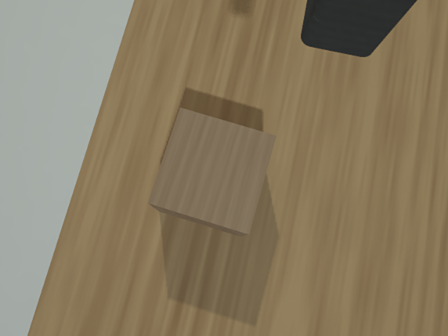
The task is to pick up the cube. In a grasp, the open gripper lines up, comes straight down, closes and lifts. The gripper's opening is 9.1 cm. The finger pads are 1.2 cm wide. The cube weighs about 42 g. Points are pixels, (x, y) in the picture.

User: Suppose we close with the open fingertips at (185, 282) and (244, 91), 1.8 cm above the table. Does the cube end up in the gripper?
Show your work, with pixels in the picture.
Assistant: Way in: clear.
The fingers overlap it by 2.3 cm from their tips.
Width at the pads: 4.0 cm
Once gripped, the pads press on it head-on.
Weight: about 42 g
Center of mass: (212, 177), 0.2 cm horizontally from the middle of where it's gripped
The pads can hold that.
Answer: Yes
